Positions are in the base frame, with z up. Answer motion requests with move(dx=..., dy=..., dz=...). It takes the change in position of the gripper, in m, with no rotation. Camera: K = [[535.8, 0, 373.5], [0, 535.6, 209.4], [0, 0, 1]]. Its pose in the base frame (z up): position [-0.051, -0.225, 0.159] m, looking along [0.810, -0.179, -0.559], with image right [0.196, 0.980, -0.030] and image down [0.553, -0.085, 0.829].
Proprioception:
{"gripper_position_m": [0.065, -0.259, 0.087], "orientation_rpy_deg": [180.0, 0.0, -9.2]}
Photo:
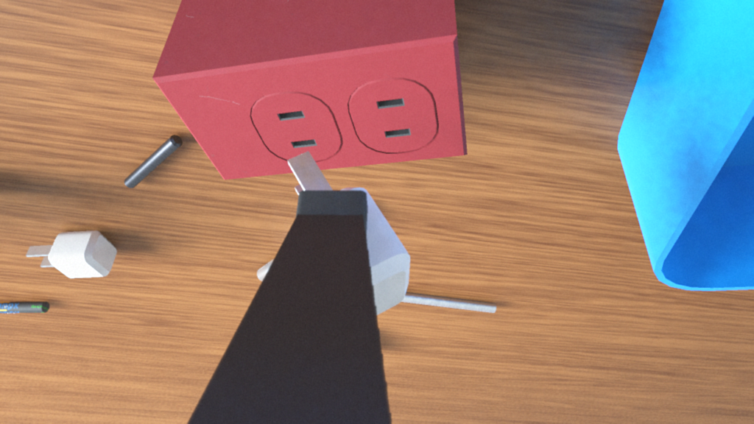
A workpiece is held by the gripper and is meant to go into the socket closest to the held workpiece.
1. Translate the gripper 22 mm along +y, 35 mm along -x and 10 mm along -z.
move(dx=-0.035, dy=0.022, dz=-0.010)
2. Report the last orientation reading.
[180.0, 0.0, -9.2]
